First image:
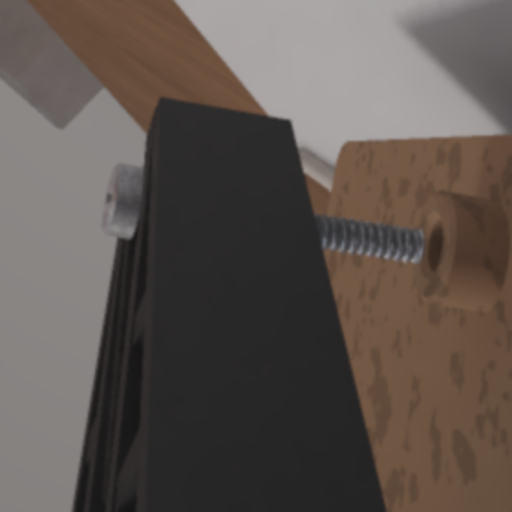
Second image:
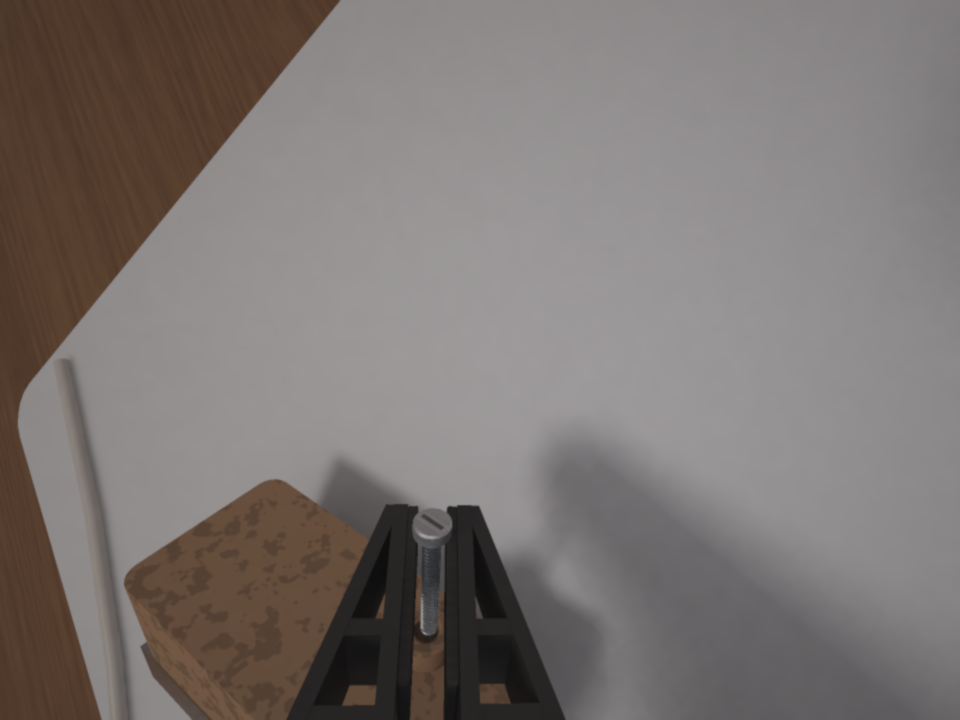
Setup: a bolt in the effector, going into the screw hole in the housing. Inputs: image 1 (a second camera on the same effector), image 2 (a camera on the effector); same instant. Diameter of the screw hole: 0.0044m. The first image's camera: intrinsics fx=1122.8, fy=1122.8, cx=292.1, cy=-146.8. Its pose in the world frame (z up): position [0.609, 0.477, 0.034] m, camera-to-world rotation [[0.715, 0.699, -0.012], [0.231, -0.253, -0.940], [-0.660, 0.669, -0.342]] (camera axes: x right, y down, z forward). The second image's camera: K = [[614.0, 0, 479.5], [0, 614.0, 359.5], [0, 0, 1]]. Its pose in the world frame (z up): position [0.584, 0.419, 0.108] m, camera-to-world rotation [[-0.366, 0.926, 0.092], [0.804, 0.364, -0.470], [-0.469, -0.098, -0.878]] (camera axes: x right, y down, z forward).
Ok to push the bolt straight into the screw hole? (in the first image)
No. Move the bolt 1 mm away from the viewer. Then guide it straight in.
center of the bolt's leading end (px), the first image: (419, 246)
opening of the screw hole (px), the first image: (430, 244)
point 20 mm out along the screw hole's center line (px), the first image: (209, 203)
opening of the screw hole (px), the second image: (426, 628)
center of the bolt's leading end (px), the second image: (429, 628)
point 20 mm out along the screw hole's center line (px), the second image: (427, 551)
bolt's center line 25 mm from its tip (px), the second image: (432, 532)
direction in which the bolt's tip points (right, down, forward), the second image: [-0.07, 0.81, 0.58]
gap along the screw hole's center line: 1 mm
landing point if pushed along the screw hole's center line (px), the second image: (428, 632)
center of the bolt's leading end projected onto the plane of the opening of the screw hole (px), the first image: (433, 249)
